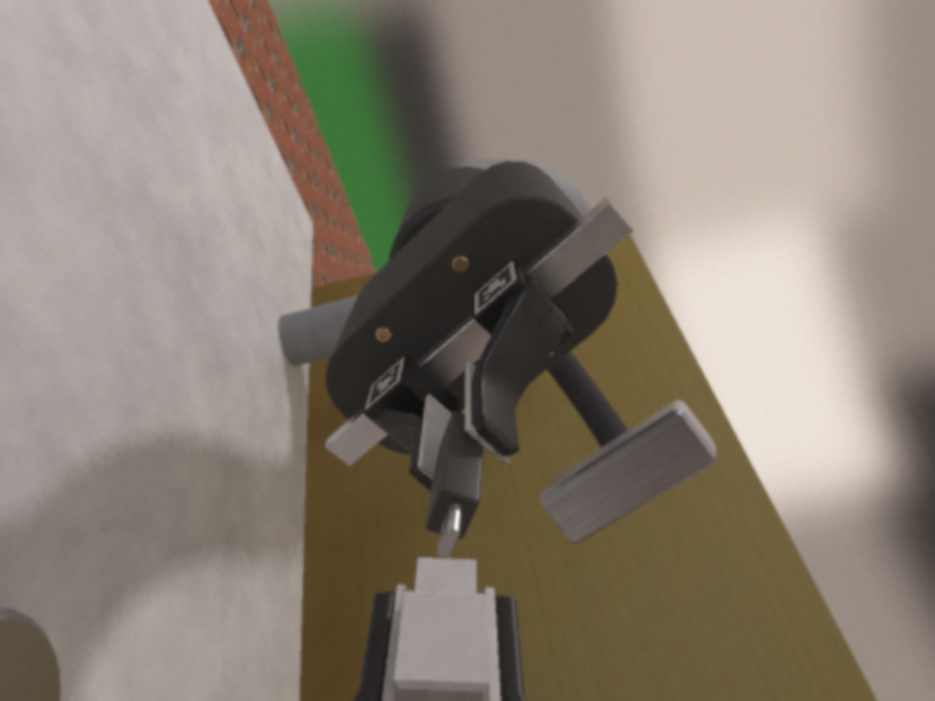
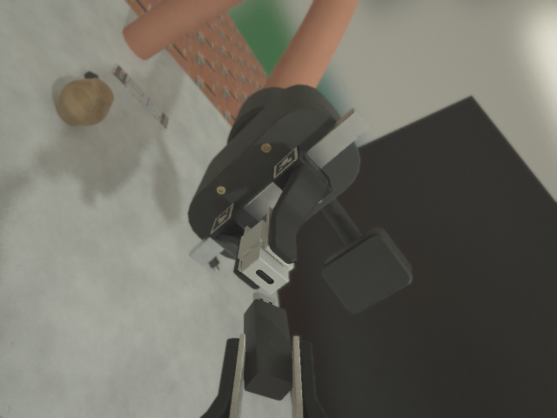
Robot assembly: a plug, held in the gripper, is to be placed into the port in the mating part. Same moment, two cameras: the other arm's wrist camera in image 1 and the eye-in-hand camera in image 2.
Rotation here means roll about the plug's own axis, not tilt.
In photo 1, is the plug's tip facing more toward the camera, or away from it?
toward
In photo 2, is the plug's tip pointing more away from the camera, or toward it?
away
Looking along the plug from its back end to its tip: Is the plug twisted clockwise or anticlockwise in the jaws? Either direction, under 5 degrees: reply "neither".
clockwise
